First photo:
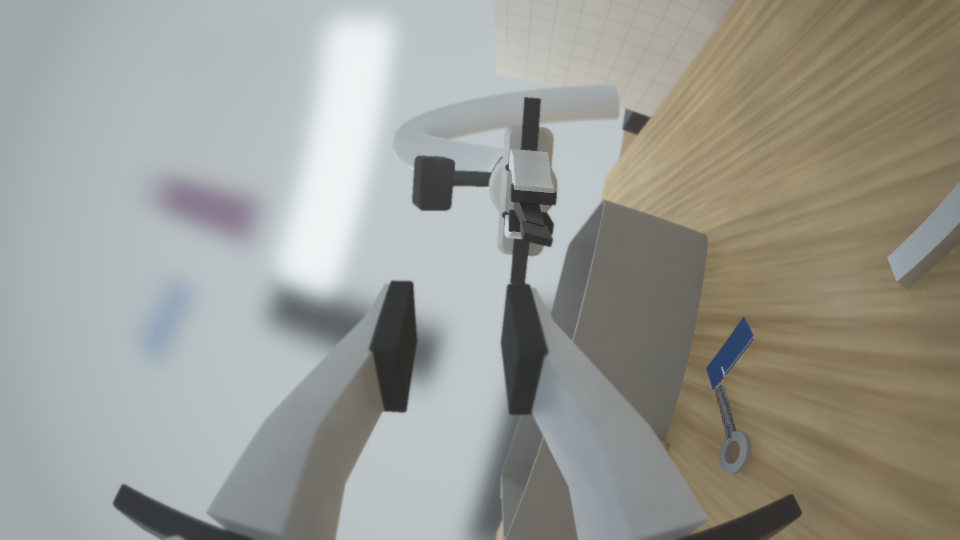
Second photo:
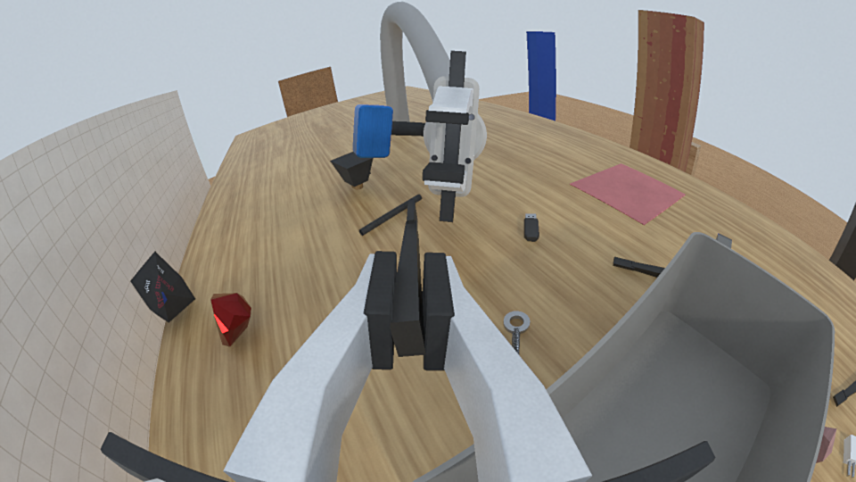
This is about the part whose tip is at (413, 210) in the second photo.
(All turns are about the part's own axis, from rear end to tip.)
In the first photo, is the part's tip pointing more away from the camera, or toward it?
Toward
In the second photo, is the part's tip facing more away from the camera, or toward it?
Away
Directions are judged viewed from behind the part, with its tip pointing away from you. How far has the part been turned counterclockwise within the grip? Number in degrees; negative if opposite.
10
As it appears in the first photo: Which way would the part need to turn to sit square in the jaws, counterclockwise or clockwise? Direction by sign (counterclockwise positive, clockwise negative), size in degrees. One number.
10
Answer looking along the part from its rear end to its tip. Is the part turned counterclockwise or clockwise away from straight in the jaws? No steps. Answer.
Counterclockwise
